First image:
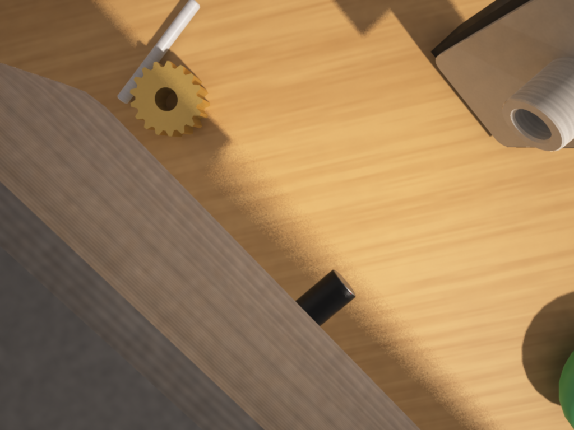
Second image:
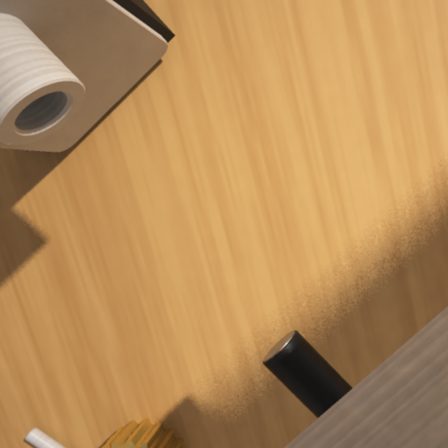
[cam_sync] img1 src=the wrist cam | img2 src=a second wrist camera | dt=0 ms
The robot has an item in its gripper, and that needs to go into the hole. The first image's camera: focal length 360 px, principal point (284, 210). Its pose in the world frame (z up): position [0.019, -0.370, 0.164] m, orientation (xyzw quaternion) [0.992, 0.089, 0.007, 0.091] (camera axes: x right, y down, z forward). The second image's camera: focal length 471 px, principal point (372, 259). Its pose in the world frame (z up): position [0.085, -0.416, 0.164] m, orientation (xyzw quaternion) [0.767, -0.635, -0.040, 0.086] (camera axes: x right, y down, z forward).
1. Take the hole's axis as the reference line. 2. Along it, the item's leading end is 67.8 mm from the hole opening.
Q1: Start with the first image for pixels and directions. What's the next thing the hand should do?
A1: It's lined up and straight, so guide it straight in.
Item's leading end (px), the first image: (345, 282)
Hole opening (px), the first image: (530, 126)
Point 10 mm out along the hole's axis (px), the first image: (501, 151)
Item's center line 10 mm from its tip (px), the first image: (320, 303)
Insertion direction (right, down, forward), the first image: [0.74, -0.67, -0.12]
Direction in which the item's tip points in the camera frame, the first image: [0.74, -0.66, -0.12]
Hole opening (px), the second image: (44, 113)
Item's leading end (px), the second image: (278, 345)
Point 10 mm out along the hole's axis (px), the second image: (82, 151)
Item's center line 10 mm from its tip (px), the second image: (308, 376)
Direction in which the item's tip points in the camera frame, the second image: [-0.66, -0.73, -0.17]
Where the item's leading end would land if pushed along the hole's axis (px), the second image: (45, 114)
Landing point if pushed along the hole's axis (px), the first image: (529, 126)
